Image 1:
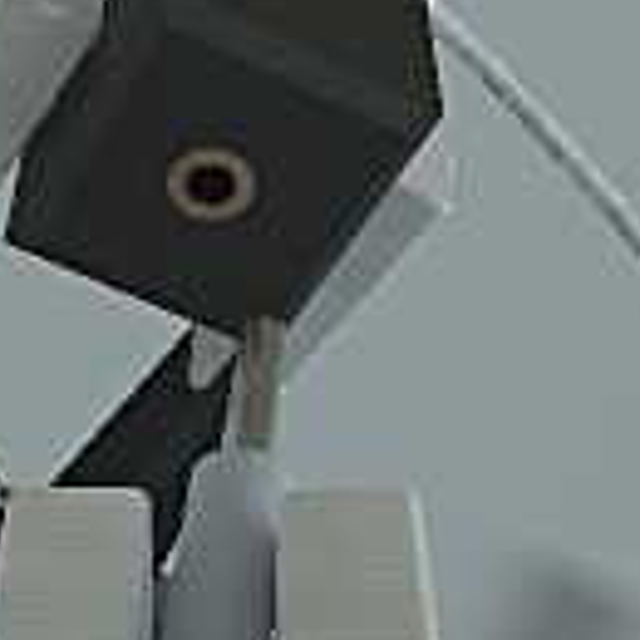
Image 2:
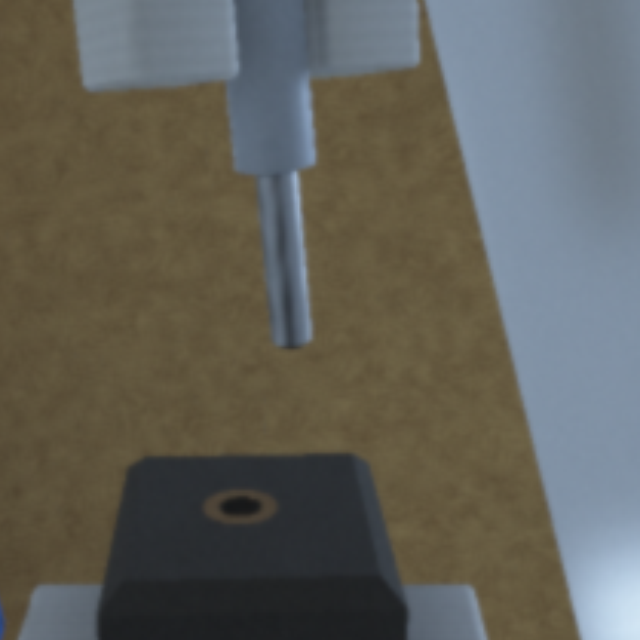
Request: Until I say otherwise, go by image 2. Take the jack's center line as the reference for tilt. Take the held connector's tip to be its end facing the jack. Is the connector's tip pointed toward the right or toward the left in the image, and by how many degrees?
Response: Toward the right, 5°
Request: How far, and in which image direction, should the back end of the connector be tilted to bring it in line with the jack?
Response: 5° to the right
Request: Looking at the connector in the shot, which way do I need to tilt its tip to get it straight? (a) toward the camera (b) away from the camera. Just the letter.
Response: a
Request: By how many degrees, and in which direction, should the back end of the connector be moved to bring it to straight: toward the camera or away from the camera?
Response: 2°, away from the camera
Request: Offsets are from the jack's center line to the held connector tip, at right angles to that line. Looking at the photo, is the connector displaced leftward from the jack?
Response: No
